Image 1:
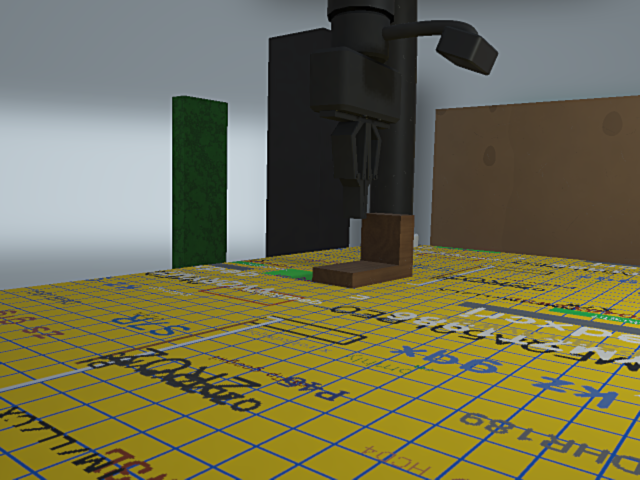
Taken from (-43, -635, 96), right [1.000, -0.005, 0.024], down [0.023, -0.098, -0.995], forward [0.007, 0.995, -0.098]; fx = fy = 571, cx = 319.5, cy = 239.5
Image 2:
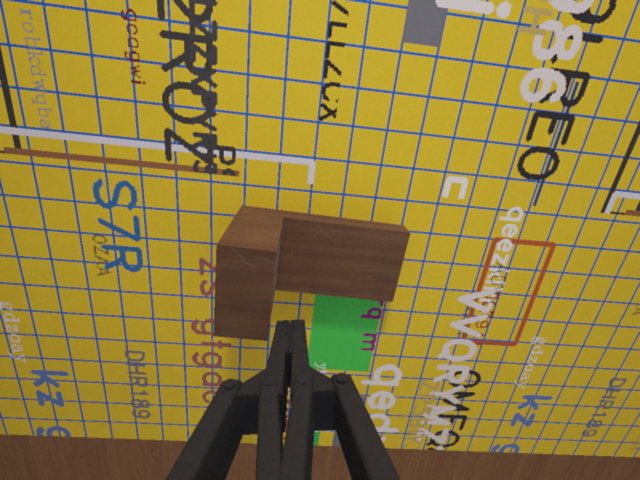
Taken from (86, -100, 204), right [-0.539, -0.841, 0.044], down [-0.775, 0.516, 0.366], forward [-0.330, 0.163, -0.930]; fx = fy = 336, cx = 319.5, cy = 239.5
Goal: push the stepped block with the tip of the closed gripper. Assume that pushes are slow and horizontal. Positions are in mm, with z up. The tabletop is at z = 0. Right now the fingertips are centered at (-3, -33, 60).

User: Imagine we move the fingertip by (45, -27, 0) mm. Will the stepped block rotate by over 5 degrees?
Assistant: No

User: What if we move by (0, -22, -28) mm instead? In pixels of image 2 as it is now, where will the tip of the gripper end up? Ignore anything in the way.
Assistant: (325, 288)

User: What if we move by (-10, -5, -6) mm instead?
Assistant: (310, 338)

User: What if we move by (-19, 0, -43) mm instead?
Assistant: (310, 314)

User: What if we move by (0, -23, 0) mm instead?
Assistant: (330, 315)
